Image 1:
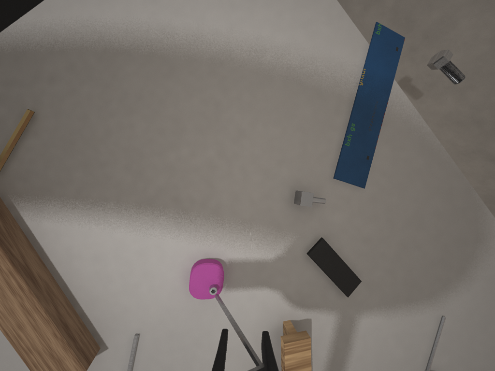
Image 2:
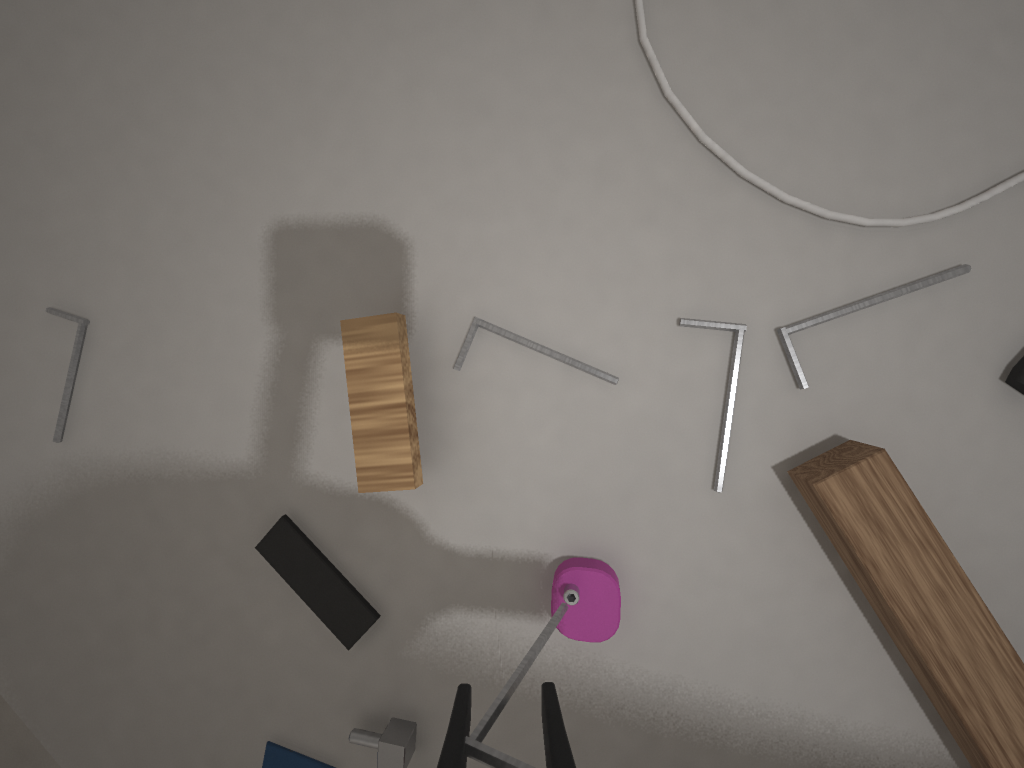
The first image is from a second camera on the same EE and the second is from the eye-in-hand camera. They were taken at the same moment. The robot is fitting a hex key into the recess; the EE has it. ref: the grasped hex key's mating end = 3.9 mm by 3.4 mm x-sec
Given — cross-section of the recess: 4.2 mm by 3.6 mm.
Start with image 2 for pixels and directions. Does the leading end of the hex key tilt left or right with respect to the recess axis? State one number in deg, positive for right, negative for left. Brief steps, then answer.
Leading end at (564, 606)
50 mm back along its center line: (511, 685)
If it were straight, that would be at (555, 696)
The difference has a component of 45.3 px left
At about 3.2 px/mm, that's 45.3 / 3.2 = 14.2 mm
Its rear end leans asin(14.2 / 50) = 16° that way, so its leading end points right
=> 16
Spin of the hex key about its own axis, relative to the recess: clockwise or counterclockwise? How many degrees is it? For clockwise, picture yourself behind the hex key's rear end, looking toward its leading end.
2 degrees counterclockwise
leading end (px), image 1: (216, 295)
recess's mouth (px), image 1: (213, 291)
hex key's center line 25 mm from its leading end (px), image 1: (227, 313)
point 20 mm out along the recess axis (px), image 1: (214, 305)
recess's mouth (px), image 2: (571, 597)
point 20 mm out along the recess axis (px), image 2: (569, 625)
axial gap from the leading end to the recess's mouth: 7.0 mm
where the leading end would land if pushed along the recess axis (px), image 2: (565, 597)
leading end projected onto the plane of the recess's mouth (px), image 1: (216, 291)
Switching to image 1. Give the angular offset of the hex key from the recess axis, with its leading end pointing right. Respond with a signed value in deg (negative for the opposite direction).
-16
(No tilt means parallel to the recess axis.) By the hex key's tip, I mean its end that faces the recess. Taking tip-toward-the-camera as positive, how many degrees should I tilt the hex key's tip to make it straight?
-3 degrees
